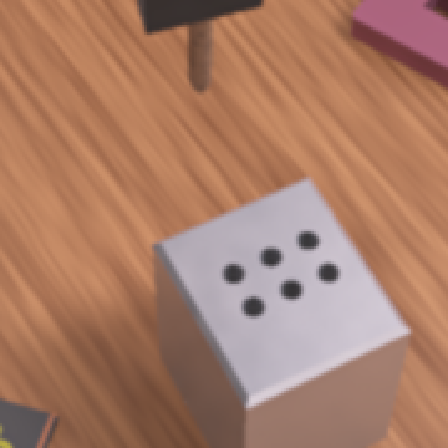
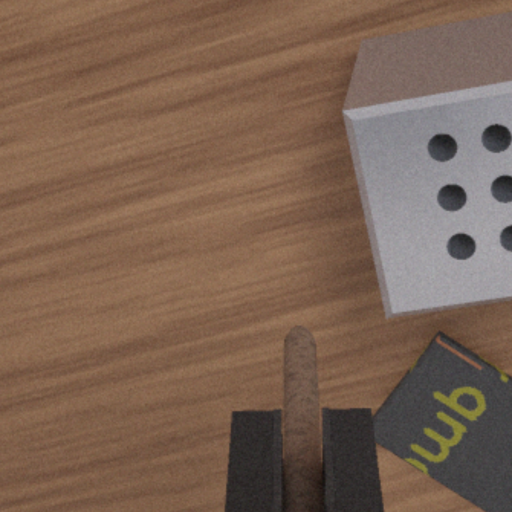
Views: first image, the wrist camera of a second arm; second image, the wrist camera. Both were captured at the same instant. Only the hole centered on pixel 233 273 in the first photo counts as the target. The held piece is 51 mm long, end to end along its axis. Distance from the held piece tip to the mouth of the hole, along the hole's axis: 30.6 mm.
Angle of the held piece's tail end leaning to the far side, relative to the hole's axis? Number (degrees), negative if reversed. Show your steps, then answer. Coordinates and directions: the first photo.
If it were straight, the held piece would be seen about 37° from end-on
It's seen about 31° from end-on
Its tail end leans 37 - 31 = 6° to the near side, so its tip points to the far side
So: -6

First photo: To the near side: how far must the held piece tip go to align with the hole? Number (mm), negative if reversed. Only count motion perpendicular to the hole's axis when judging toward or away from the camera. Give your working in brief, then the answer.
The first photo: tip at (200, 86), hole at (233, 273)
The second photo: tip at (299, 335), hole at (461, 246)
Let g be the gap along the axis, d the offset away from the first photo's camera, and s the offset to the right in the first photo
s ≈ -6.0 mm
In the first photo it looks 32.6 mm out along the axis: 0.5 g + 0.86 d + 0.02 s = 32.6
In the second photo it looks 10.7 mm out along the axis: 0.38 g - 0.31 d - 0.87 s = 10.7
Solving: g = 30.8 mm, d = 20.1 mm
So: 20.1

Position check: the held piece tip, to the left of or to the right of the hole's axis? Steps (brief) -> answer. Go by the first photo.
Tip at (200, 86), hole at (233, 273)
Gap along the axis ≈ 30.6 mm
Pushed straight in, it lands at (201, 183)
Its miss has a component of 31.6 px left
Scale that way ≈ 5.31 px/mm
Offset = 31.6 / 5.31 = 6.0 mm
So: Left
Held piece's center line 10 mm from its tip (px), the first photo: (200, 56)
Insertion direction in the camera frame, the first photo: [0.01, 0.54, 0.84]
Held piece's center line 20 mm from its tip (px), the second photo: (301, 417)
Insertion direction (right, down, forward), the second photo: [0.13, -0.30, 0.94]
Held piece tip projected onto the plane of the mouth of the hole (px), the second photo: (321, 244)
